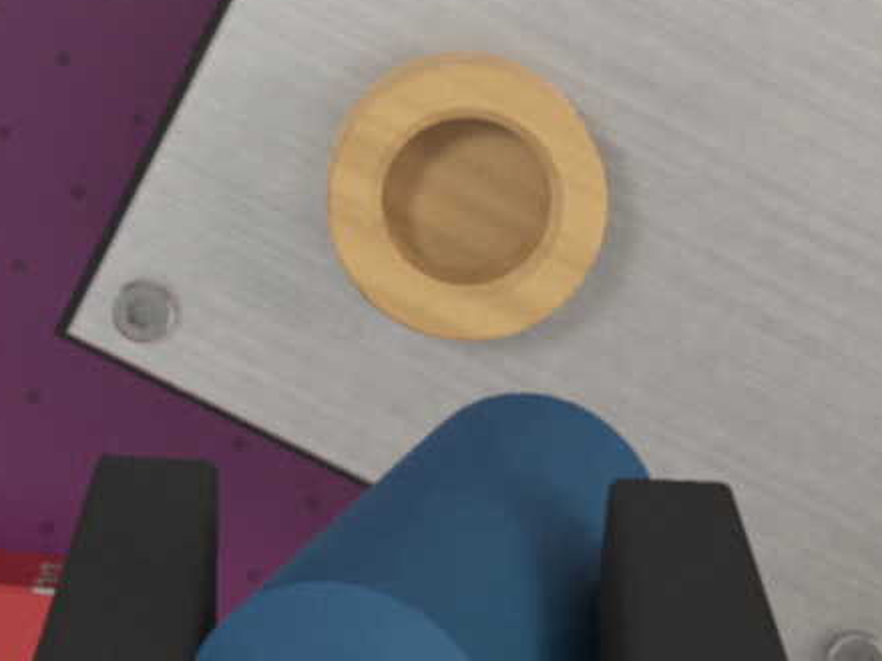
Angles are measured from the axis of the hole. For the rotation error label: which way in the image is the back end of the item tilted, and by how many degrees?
Left, 18.0°
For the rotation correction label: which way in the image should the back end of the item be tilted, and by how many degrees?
Right, 18.0°
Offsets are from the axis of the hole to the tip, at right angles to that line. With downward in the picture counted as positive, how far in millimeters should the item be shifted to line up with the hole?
-0.9 mm
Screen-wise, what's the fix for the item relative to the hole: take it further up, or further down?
Take it further up on the screen.
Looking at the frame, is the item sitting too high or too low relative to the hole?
Too low
